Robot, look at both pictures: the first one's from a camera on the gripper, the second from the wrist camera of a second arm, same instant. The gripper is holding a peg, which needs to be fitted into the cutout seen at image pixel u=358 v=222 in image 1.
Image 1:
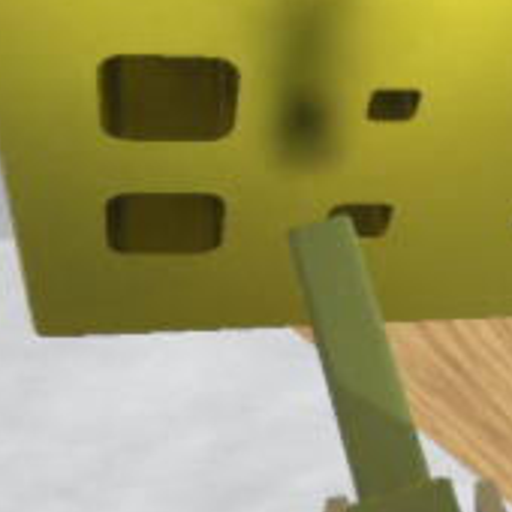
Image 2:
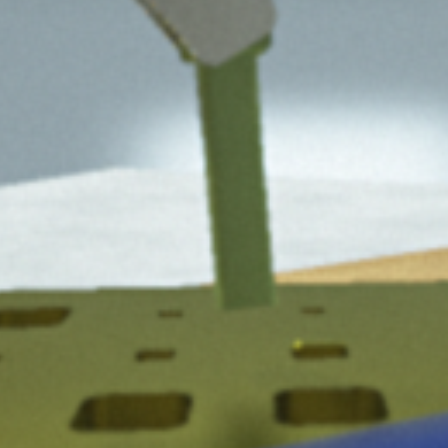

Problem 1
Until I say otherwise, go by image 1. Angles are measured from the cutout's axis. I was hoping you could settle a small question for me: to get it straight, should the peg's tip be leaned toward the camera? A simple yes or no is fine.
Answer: Yes

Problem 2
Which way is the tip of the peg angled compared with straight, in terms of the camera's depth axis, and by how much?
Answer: Away from the camera, 2°

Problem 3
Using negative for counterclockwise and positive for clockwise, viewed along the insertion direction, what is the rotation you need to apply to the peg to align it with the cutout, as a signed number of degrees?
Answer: +14°

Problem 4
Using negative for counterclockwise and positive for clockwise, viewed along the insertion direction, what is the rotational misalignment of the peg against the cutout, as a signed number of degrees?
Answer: -14°

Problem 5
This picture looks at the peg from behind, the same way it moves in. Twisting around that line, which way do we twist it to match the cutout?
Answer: Clockwise.

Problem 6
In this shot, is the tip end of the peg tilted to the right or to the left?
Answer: It's tilted to the left.

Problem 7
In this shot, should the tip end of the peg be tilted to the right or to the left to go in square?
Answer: It should be tilted to the right.

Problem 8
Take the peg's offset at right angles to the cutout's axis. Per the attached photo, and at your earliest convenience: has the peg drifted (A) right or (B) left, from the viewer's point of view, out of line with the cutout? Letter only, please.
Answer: B

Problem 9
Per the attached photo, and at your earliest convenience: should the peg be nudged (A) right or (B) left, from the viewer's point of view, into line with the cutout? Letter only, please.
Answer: A

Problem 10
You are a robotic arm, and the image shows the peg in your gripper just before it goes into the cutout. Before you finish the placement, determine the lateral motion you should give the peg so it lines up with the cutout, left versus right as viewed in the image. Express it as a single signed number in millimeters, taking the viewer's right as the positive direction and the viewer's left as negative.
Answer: +6.1 mm

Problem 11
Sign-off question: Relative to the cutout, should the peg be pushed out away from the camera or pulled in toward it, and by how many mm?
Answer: Out away from the camera, 15.1 mm
